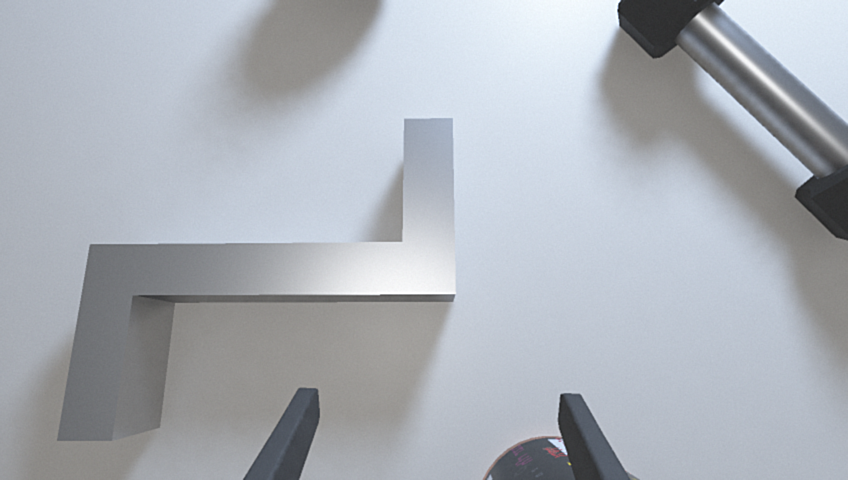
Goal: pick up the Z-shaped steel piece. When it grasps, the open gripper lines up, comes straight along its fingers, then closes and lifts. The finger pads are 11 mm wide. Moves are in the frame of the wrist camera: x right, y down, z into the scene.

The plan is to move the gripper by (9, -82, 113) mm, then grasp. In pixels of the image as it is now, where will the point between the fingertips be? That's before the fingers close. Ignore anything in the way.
(450, 159)

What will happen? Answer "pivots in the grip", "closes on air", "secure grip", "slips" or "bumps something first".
pivots in the grip
